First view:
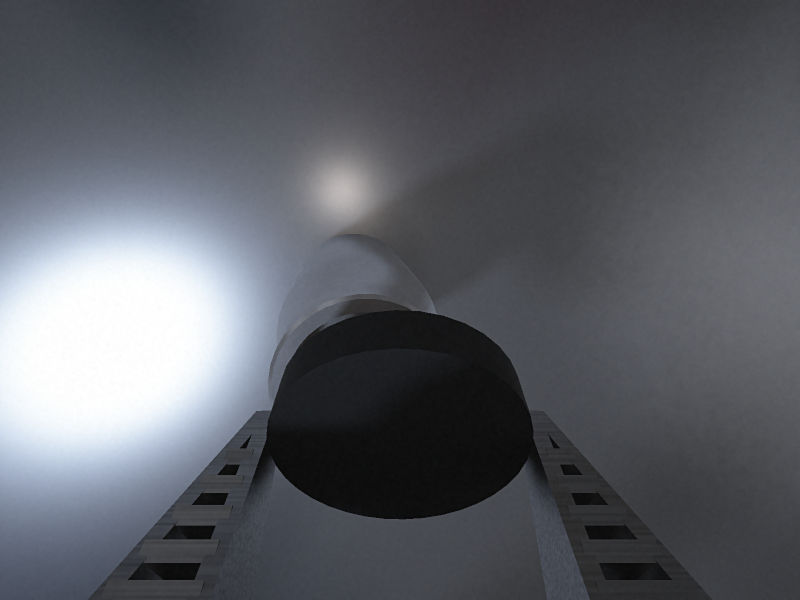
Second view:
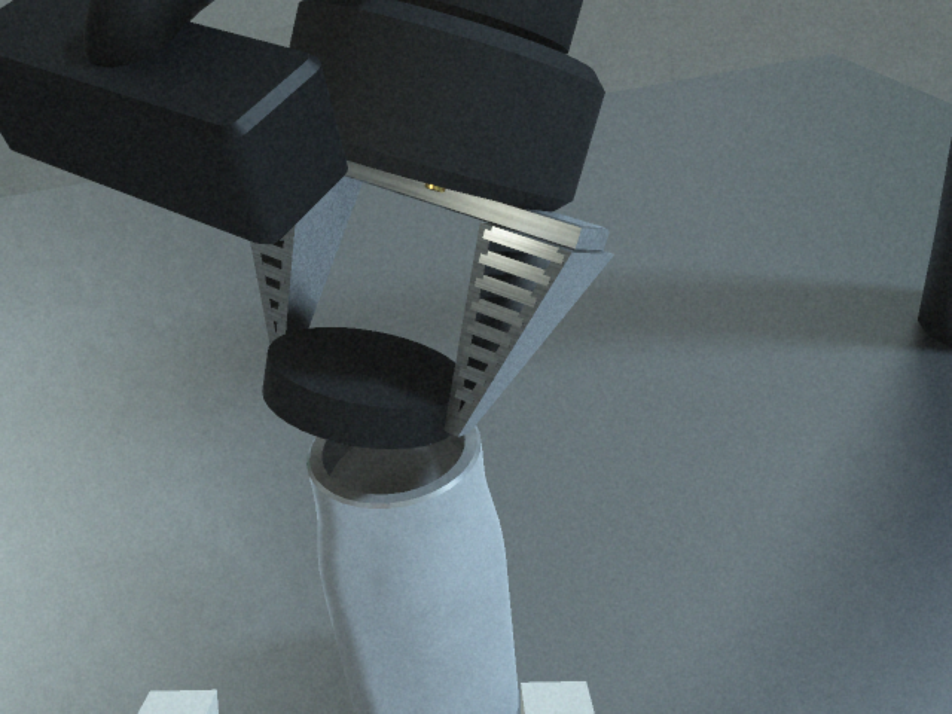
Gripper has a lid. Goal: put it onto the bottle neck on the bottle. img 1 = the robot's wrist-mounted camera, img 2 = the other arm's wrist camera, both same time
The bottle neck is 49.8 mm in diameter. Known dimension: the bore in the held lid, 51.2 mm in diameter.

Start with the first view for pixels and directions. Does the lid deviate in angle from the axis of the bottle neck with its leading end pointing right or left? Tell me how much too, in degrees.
Right, 10°
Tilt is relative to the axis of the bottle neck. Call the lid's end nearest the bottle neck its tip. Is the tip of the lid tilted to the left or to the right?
The tip is tilted to the right.
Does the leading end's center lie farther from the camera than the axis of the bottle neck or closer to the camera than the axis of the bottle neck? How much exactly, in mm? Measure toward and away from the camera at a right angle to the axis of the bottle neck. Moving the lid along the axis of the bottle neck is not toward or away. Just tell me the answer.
Closer, 0.3 mm
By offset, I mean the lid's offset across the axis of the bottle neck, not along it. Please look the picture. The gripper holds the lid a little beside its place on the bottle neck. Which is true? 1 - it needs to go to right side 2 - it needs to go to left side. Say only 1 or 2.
2
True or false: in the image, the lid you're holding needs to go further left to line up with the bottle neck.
True
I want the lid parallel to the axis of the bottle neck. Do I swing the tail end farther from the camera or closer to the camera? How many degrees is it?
Closer, 19°
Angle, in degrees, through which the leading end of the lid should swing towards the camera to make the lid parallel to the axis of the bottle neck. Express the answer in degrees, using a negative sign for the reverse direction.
-19
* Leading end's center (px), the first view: (399, 405)
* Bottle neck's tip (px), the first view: (365, 387)
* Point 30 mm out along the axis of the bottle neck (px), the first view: (373, 455)
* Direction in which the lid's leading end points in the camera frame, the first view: [0.00, -0.56, 0.83]
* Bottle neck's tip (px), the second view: (393, 445)
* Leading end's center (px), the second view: (362, 402)
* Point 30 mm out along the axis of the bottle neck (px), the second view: (378, 357)
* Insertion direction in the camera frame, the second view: [0.08, 0.83, 0.55]
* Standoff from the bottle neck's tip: 13.9 mm
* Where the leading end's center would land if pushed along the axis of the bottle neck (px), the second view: (370, 441)
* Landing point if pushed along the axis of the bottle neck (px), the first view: (393, 380)
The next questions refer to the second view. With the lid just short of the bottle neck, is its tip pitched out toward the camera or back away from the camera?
Out toward the camera
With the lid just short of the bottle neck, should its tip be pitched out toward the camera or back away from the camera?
Back away from the camera
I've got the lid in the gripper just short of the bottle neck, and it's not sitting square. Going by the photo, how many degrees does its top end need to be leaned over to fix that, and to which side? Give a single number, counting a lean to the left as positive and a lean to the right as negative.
19°
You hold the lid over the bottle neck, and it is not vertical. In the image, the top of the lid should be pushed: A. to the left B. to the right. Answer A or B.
A
